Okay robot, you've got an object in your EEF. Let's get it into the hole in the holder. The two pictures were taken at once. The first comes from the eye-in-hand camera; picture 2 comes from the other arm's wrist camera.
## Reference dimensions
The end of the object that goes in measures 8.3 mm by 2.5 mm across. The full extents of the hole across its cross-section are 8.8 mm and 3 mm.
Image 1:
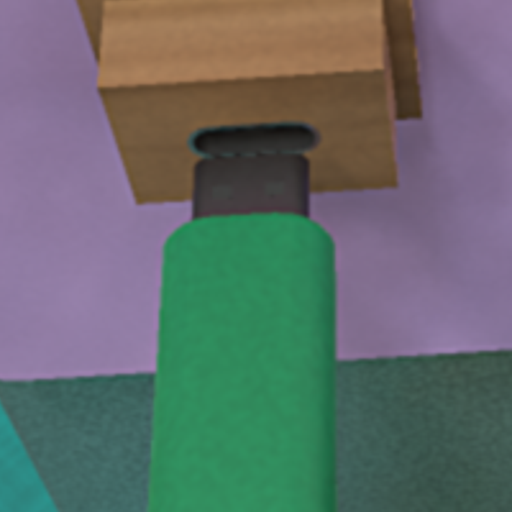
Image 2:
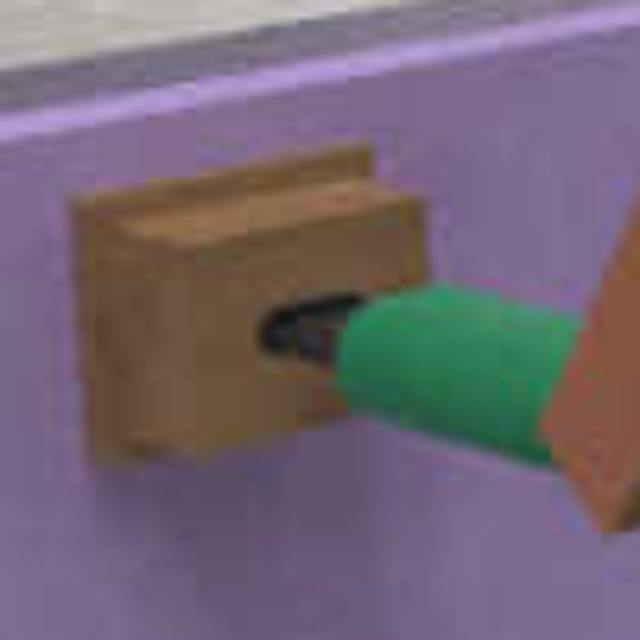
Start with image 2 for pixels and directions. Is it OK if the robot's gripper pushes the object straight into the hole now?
Yes. It's lined up and straight, so guide it straight in.
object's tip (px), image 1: [251, 162]
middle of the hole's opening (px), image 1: [254, 139]
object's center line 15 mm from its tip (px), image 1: [247, 343]
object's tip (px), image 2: [334, 330]
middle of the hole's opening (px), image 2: [315, 324]
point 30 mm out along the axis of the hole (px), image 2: [633, 410]
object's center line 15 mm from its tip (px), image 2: [486, 372]
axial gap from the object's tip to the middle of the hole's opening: 2.1 mm
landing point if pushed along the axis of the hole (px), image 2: [314, 324]
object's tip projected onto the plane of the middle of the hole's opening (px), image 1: [252, 140]
